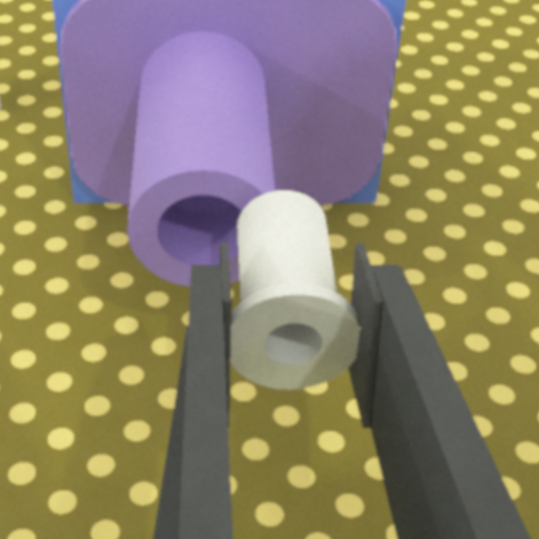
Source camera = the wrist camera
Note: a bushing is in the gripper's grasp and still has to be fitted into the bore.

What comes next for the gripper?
Shift the bushing 11.4 mm left and 1.8 mm to the far side. Then push it straight in.
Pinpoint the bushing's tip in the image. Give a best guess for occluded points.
[281, 226]
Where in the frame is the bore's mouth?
[202, 231]
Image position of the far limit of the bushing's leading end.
[282, 259]
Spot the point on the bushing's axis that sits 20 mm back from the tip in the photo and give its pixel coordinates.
[291, 324]
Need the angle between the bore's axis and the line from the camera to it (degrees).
39°
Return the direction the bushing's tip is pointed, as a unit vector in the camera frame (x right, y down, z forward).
[0.00, -0.66, 0.76]
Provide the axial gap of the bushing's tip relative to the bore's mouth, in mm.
1.9 mm
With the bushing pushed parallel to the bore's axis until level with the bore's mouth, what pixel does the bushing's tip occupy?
[280, 217]
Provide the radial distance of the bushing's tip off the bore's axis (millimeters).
11.5 mm
